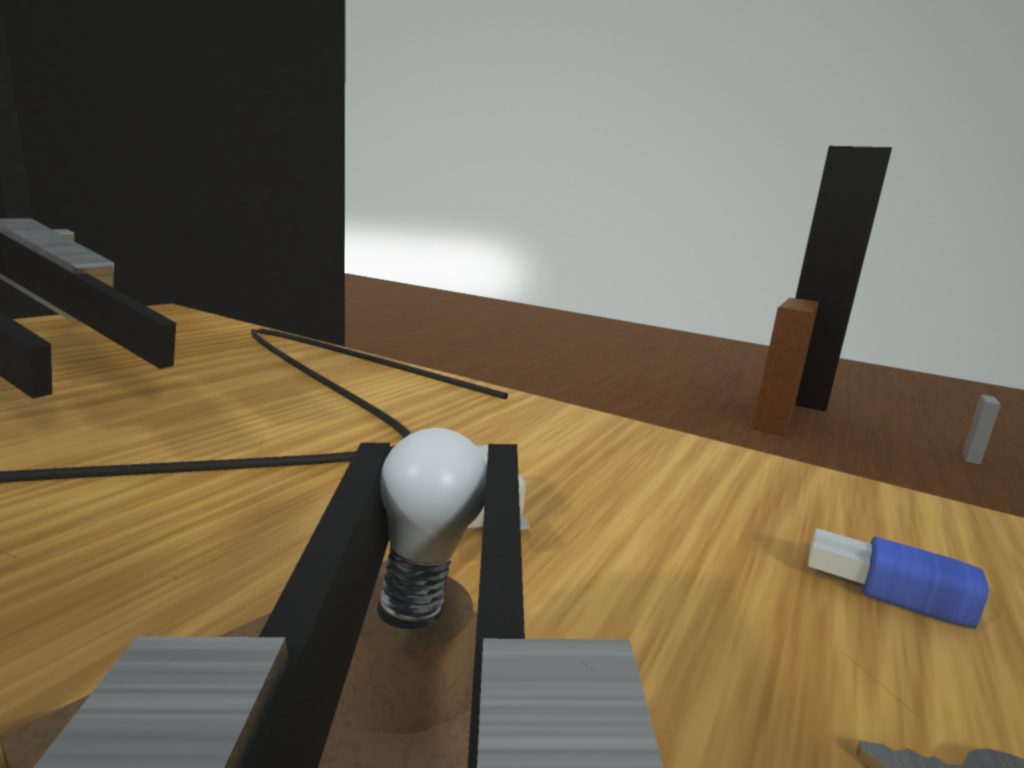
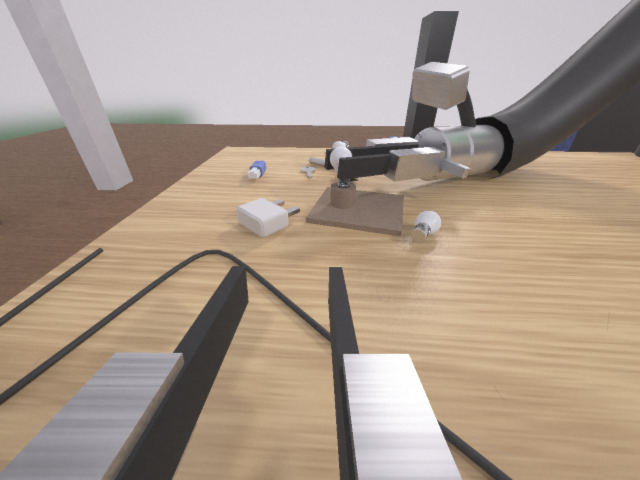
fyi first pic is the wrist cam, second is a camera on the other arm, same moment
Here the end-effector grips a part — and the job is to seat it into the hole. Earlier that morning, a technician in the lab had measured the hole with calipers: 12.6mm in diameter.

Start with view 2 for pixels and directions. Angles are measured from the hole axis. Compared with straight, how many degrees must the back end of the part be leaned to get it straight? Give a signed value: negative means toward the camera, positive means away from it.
-3°
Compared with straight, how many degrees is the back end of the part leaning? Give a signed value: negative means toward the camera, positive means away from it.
+3°
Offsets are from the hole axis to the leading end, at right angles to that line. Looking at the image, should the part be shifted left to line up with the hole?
Yes
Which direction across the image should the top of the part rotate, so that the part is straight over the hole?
Right
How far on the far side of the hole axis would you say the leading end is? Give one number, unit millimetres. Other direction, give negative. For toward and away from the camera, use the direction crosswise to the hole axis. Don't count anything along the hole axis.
0.5
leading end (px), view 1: [410, 604]
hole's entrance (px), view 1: [410, 606]
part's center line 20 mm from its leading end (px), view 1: [430, 506]
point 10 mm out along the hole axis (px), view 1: [412, 561]
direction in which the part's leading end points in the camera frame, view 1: [-0.21, 0.96, 0.17]
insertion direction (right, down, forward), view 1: [-0.08, 0.95, 0.29]
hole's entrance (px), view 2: [343, 186]
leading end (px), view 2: [344, 184]
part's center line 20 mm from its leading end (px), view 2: [341, 163]
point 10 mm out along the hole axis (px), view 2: [343, 175]
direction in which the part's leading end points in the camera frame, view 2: [0.16, 0.86, 0.49]
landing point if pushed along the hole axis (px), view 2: [344, 185]
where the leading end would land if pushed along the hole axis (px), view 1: [410, 609]
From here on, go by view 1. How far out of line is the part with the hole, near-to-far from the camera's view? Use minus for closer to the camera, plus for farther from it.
-0.9 mm
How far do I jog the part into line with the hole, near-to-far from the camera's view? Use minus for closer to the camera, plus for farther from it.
+0.9 mm
